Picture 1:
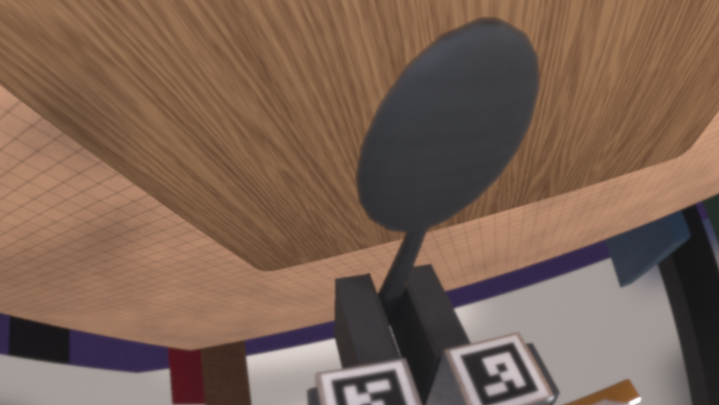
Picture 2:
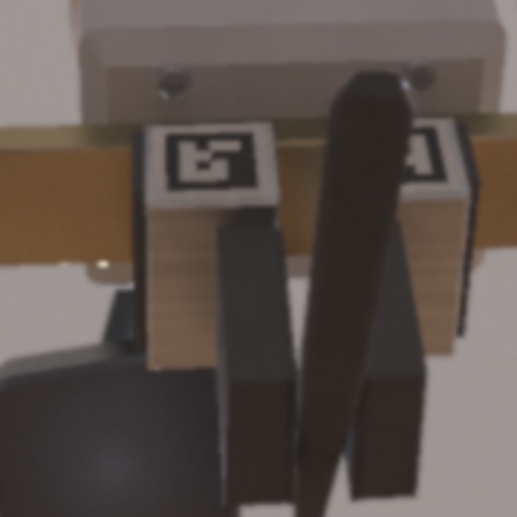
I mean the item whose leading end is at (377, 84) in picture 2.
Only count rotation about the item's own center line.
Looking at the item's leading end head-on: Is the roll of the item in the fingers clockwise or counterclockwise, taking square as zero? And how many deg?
6° clockwise
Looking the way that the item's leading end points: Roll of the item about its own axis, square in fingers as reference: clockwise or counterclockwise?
Counterclockwise
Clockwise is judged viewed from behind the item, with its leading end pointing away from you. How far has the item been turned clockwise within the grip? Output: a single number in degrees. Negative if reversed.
-6
